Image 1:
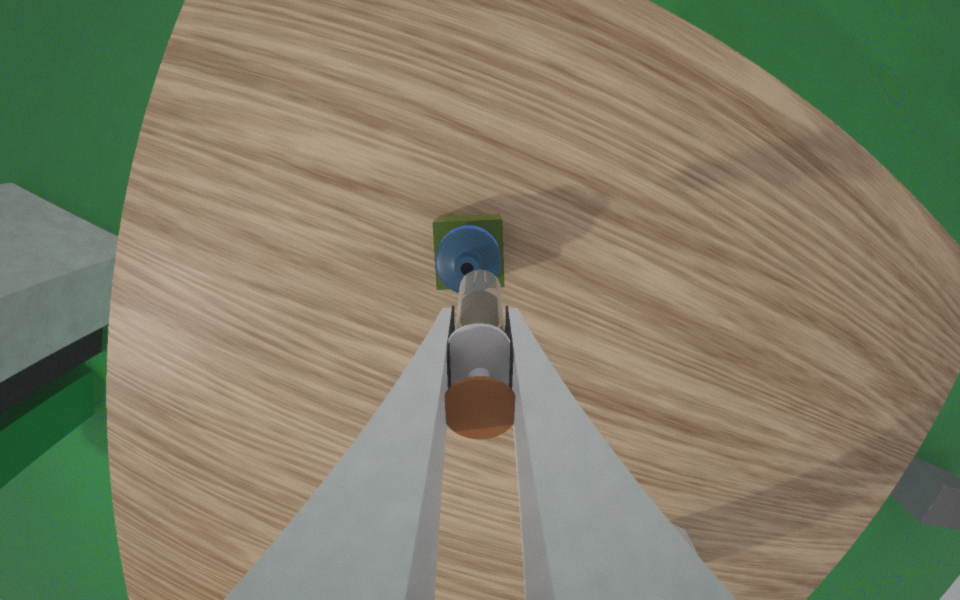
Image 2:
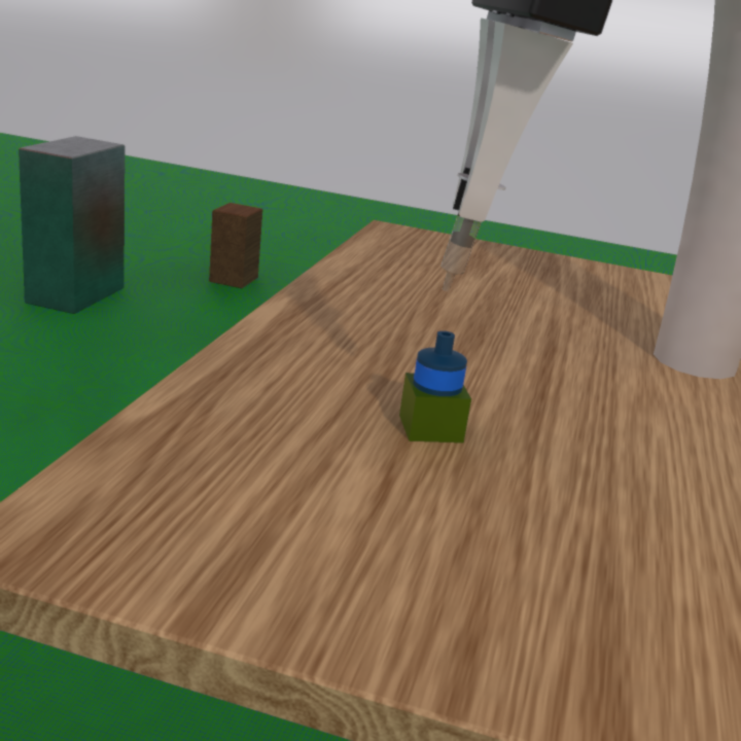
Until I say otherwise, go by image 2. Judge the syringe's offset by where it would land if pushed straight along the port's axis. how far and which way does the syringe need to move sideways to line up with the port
5 mm right
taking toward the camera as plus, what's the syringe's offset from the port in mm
-5 mm
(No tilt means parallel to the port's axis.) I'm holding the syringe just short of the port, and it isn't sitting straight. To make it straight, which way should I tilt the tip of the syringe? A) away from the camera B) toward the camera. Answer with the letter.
A
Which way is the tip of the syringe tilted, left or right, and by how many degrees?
Left, 9 degrees
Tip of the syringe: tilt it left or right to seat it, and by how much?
Right by 9°
